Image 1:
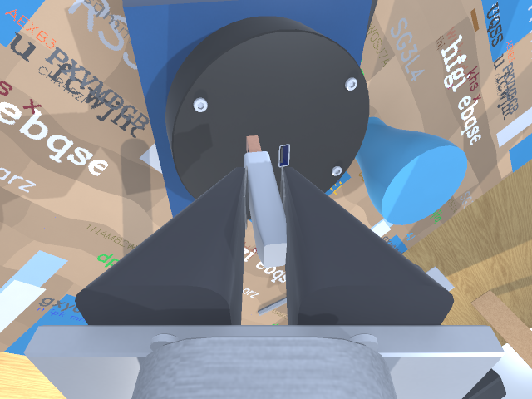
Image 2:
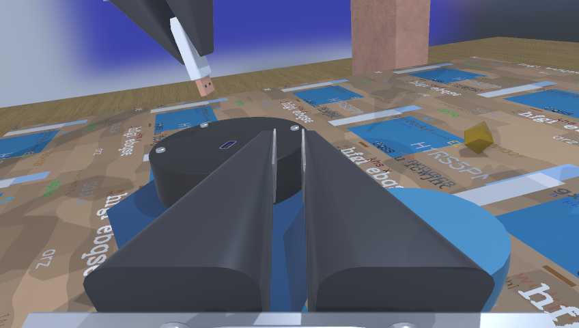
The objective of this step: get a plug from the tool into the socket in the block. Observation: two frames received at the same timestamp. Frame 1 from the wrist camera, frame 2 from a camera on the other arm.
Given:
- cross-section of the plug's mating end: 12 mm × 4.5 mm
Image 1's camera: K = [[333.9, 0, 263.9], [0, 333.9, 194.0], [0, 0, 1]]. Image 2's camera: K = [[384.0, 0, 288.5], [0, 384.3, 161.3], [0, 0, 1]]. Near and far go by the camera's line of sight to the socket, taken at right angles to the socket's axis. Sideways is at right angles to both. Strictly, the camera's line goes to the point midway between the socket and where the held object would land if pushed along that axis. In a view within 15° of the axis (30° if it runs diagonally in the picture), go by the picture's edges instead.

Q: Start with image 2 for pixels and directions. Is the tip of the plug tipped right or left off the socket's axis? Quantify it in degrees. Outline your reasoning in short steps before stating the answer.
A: Tip at (208, 93)
30 mm back along its center line: (191, 51)
If it were straight, that would be at (200, 49)
The difference has a component of 8.8 px left
At about 1.52 px/mm, that's 8.8 / 1.52 = 5.8 mm
Its tail end leans asin(5.8 / 30) = 11° that way, so its tip points right
Answer: Right, 11 deg
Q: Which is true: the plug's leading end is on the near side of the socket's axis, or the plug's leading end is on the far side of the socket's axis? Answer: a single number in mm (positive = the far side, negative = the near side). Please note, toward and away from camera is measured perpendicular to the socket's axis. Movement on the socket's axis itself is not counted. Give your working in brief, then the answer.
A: Image 2: tip at (208, 93), socket at (228, 144)
Image 1: tip at (252, 148), socket at (284, 155)
Let g be the gap along the axis, d the offset away from image 2's camera, and s the offset to the right in image 2
s ≈ -7.2 mm
In image 2 it looks 37.5 mm out along the axis: 0.94 g + 0.33 d = 37.5
In image 1 it looks -10.1 mm out along the axis: 0.63 g - 0.78 d - 0.03 s = -10.1
Solving: g = 27.5 mm, d = 35.4 mm
Answer: 35.4
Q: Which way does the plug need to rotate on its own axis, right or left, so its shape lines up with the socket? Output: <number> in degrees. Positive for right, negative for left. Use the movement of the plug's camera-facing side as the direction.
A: 0
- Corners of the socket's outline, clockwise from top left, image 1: (280, 146), (289, 144), (288, 164), (279, 166)
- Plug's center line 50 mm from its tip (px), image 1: (273, 248)
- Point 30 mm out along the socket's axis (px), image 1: (308, 189)
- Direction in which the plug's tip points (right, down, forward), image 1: [-0.15, -0.69, 0.71]
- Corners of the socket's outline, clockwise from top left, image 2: (219, 148), (229, 141), (235, 141), (226, 148)
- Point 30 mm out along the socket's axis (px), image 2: (220, 99)
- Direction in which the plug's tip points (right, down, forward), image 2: [0.28, 0.88, 0.39]
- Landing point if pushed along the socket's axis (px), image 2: (214, 130)
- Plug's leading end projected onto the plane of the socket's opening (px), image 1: (234, 118)
